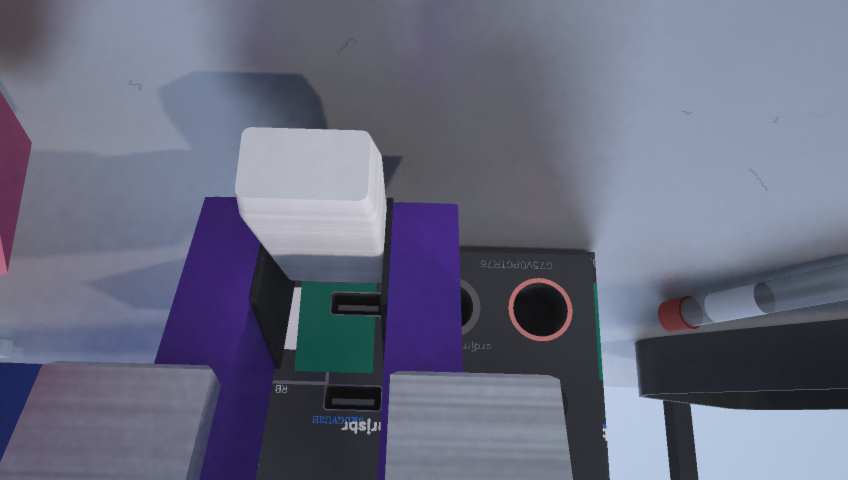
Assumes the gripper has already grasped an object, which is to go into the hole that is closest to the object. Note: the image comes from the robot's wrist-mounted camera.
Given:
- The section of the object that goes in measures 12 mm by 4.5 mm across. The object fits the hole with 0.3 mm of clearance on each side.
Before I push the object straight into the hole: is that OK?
Yes. It's lined up and straight, so slide it straight in.
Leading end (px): (345, 272)
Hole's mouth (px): (358, 303)
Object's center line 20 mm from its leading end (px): (333, 240)
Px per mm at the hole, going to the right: 4.2
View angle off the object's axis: 15.9 degrees
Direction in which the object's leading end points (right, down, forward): [-0.01, 0.30, 0.95]
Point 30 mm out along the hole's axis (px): (346, 271)
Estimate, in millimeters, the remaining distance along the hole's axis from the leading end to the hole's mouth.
Unclear from nearly end-on: roughly 27 to 42 mm. A look from the side would settle it.
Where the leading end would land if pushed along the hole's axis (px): (357, 304)
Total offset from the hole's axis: 0 mm
